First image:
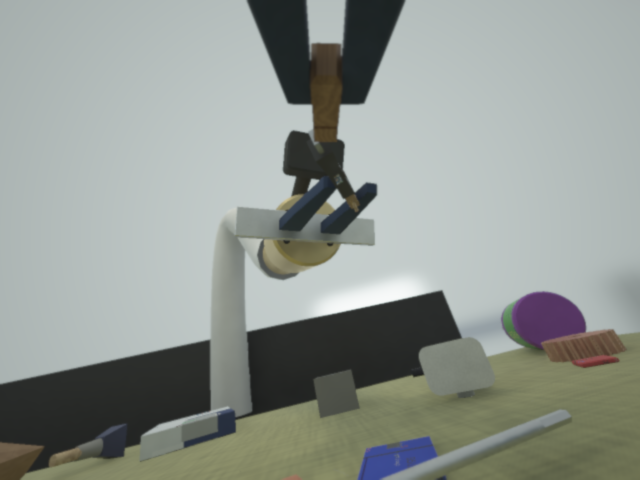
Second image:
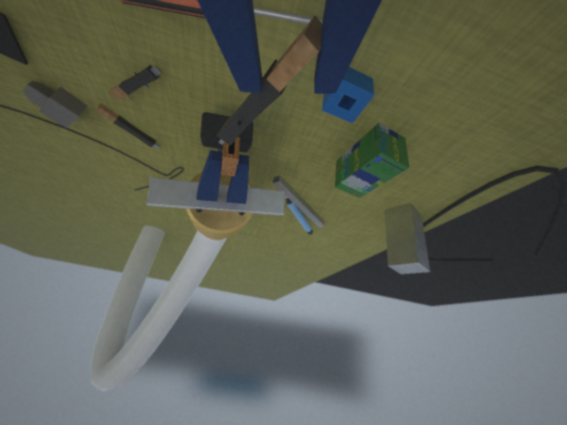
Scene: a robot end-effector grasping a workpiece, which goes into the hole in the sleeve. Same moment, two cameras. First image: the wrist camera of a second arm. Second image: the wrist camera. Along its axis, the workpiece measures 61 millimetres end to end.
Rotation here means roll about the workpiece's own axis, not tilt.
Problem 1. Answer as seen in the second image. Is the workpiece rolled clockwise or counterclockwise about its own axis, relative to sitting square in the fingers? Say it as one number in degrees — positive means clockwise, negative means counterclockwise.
+24

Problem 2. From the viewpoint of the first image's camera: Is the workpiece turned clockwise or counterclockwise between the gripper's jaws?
counterclockwise

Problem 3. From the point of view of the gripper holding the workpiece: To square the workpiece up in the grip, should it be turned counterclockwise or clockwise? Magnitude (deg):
counterclockwise, 24°

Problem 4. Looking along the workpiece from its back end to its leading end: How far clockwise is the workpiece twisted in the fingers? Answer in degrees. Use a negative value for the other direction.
+24
